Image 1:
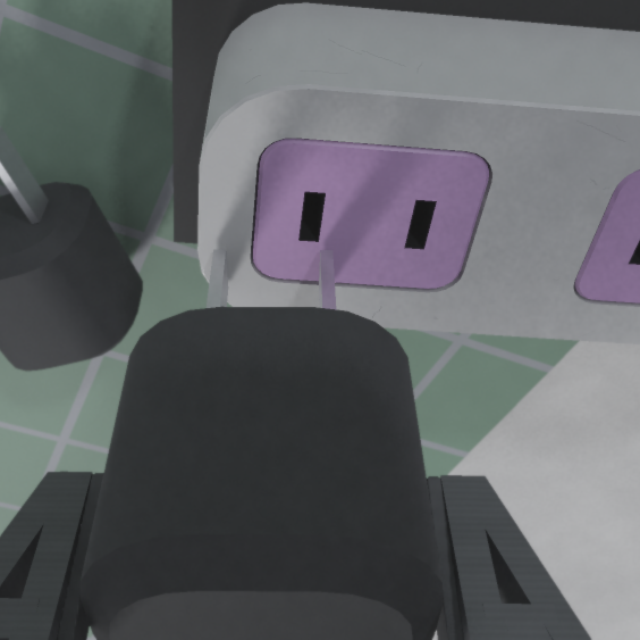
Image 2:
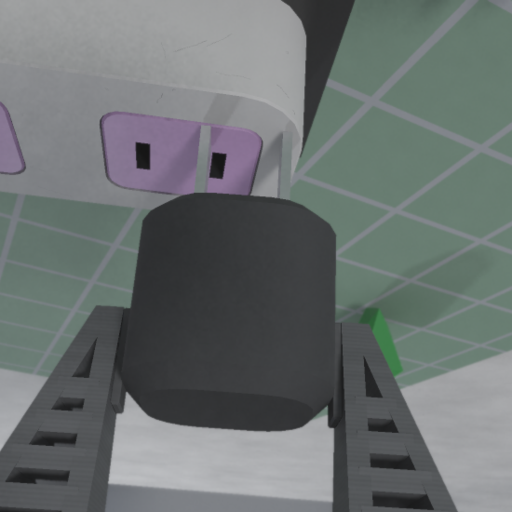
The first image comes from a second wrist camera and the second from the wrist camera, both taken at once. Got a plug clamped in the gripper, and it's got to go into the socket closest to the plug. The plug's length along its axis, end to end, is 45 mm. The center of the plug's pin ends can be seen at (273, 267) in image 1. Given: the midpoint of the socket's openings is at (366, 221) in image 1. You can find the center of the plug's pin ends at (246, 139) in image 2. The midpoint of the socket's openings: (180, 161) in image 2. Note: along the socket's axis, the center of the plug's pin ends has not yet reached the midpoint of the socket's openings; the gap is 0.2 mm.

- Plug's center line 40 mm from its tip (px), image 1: (263, 593)
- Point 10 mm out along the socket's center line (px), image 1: (373, 279)
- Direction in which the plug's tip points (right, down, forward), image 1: [0.00, -0.63, 0.78]
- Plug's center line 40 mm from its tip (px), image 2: (228, 379)
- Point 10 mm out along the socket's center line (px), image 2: (174, 211)
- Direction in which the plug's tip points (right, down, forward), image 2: [0.07, -0.93, 0.36]
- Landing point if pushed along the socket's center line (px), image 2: (246, 139)
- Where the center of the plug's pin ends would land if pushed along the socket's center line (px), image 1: (273, 266)
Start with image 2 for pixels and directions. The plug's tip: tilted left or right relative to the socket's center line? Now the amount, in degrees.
0°
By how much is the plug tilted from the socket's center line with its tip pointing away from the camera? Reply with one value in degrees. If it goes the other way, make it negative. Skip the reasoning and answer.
0
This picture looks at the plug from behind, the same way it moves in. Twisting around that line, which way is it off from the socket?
Counterclockwise.
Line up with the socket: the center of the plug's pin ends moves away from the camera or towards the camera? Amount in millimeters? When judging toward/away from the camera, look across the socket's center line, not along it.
Away, 8 mm
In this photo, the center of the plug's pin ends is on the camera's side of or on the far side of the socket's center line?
Camera's side
